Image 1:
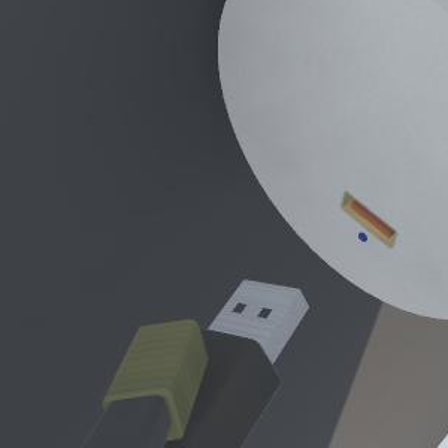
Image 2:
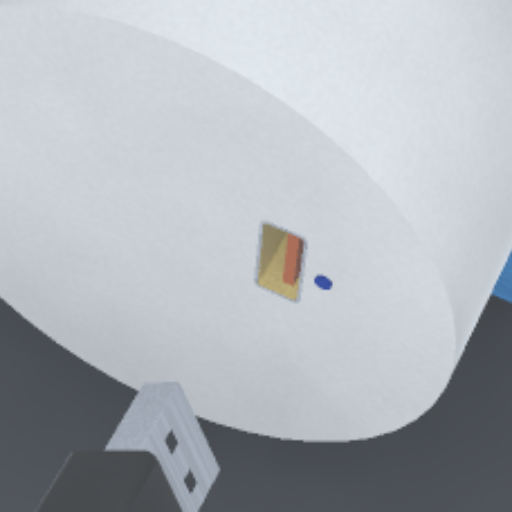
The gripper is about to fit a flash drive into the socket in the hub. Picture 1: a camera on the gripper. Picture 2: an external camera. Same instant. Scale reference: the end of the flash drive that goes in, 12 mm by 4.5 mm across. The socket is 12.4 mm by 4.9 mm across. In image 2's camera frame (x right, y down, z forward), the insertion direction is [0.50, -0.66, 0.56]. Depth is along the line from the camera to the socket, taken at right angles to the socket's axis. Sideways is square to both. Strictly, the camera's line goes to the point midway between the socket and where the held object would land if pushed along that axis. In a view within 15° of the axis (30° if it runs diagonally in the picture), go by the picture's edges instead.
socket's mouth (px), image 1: (368, 219)
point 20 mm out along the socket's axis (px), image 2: (201, 402)
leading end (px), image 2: (182, 425)
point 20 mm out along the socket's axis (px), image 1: (292, 284)

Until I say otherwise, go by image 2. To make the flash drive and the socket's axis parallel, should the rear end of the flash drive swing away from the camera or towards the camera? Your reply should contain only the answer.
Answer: away

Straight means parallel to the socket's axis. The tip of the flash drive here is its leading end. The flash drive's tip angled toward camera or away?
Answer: away
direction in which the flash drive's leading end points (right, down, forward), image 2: [0.45, -0.50, 0.74]

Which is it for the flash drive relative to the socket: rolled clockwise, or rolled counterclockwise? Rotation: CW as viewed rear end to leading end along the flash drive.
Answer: counterclockwise
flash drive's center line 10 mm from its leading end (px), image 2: (146, 490)
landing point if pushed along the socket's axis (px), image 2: (274, 262)
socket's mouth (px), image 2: (280, 262)
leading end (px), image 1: (276, 292)

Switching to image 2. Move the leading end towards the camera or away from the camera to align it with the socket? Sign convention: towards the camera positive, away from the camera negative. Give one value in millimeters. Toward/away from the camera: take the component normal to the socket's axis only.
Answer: 1

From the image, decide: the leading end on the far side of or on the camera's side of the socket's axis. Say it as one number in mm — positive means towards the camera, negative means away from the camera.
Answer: -1
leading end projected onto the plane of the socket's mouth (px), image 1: (367, 216)
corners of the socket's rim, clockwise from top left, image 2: (263, 221), (304, 239), (296, 301), (257, 284)
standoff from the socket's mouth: 23 mm
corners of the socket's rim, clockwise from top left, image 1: (345, 191), (396, 232), (391, 247), (341, 207)

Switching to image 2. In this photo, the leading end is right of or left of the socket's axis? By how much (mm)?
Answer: 1 mm left
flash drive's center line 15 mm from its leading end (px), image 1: (224, 368)

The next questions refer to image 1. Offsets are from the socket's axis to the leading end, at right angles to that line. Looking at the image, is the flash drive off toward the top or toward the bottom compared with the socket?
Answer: It's off toward the top of the image.

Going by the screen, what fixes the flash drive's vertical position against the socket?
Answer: Bring it lower
